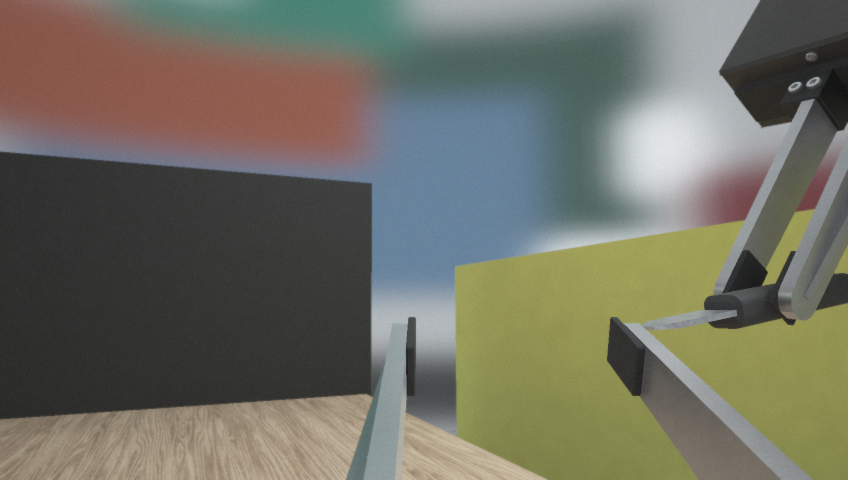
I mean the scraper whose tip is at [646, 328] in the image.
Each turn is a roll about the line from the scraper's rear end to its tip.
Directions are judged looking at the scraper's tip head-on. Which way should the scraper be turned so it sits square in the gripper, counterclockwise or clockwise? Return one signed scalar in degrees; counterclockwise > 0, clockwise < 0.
-7
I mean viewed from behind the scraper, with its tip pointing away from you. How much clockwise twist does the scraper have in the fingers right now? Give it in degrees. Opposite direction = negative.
+7
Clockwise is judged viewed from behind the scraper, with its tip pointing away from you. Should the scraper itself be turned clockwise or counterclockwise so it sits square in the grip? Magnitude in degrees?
counterclockwise, 7°
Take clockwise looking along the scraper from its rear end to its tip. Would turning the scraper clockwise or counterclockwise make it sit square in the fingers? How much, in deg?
counterclockwise, 7°
